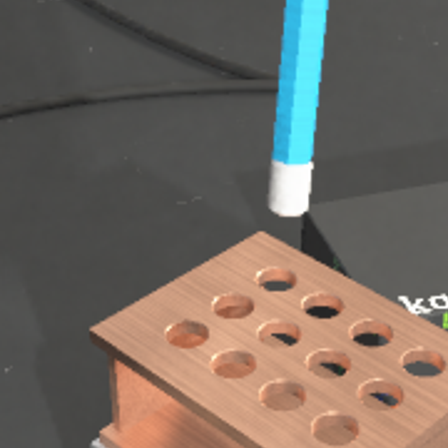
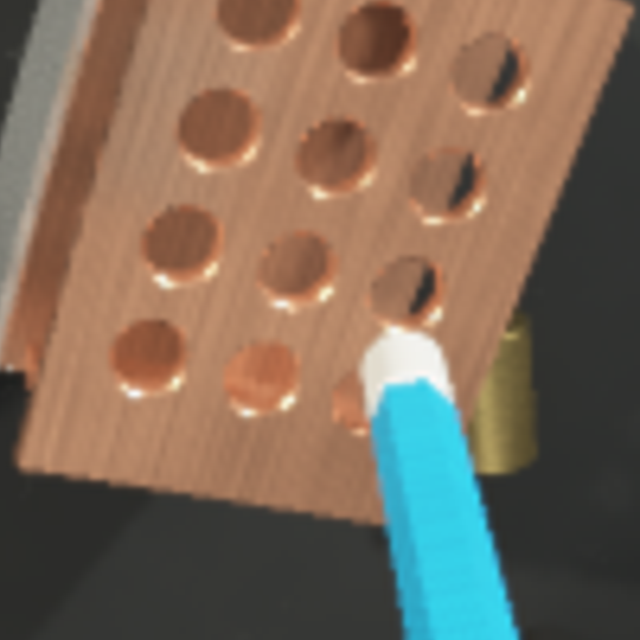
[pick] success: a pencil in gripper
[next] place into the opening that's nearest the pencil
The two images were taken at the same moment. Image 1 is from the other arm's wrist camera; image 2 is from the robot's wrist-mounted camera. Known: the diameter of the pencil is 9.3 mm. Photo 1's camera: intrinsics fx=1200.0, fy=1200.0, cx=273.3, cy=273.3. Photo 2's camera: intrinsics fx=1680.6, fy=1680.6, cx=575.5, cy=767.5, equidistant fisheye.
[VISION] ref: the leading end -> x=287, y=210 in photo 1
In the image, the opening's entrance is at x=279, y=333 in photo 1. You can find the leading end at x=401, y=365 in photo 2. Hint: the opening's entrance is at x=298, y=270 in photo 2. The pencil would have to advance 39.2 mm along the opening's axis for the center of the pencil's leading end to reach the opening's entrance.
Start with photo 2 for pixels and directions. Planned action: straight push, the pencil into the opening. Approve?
No. Swing the pencil's tail end 11° to the right, pivoting on its leading end. Move the pencil 0.003 m to the left and 0.002 m toward the bottom of the picture. Then push it straight in.
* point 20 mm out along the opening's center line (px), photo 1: x=281, y=268
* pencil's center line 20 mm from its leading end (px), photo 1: x=294, y=127
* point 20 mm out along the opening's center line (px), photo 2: x=334, y=325
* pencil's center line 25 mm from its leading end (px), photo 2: x=424, y=468
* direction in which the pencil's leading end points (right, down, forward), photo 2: [-0.18, -0.62, 0.76]
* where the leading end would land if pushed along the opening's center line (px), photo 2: x=320, y=250
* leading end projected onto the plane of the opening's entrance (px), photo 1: x=283, y=343
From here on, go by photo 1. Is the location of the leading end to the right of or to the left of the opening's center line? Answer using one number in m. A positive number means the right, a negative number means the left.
0.001
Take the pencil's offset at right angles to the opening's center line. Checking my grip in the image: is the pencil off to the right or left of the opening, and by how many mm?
Right, 1 mm
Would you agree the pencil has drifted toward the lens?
Yes
